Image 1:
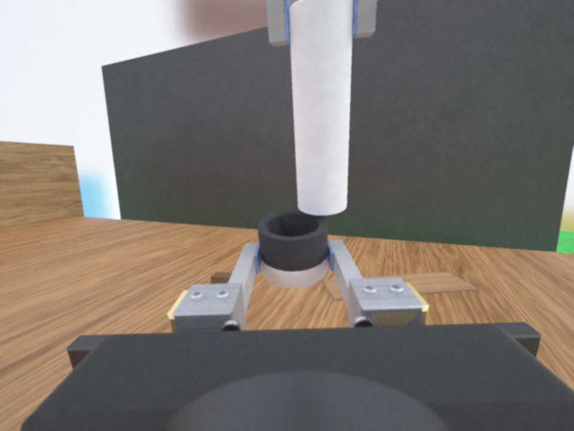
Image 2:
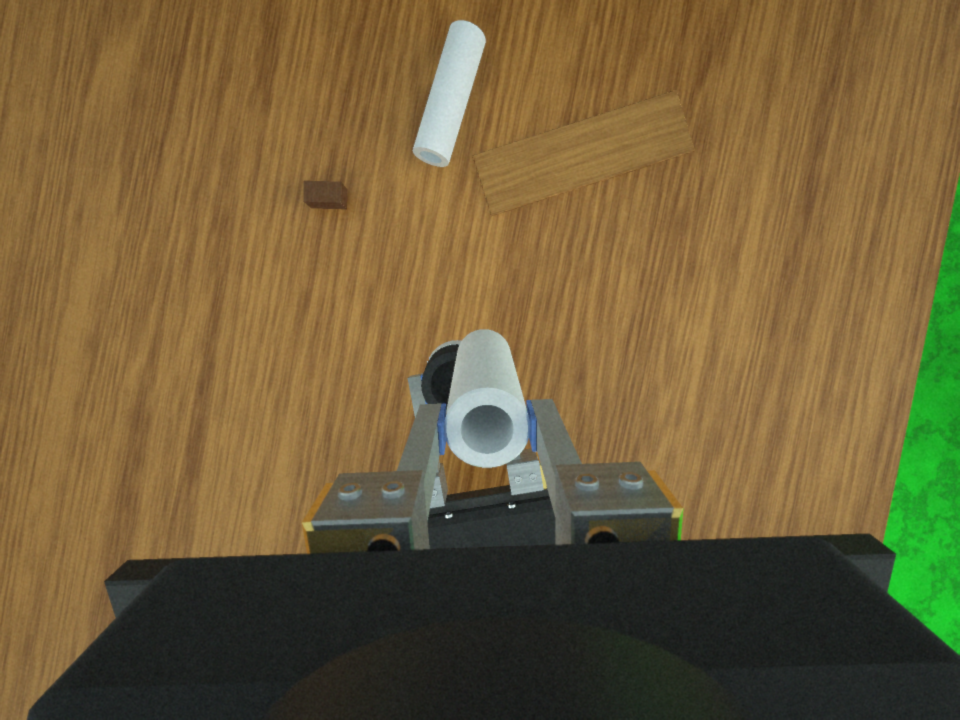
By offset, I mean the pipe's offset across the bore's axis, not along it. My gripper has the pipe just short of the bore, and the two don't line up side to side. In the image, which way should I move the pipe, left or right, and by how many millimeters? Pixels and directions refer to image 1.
Left, 15.4 mm
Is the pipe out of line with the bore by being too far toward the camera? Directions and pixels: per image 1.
No
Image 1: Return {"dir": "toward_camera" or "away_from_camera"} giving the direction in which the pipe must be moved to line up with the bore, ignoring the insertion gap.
{"dir": "toward_camera"}
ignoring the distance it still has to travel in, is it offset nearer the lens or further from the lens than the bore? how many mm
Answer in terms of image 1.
further from the lens, 15.0 mm
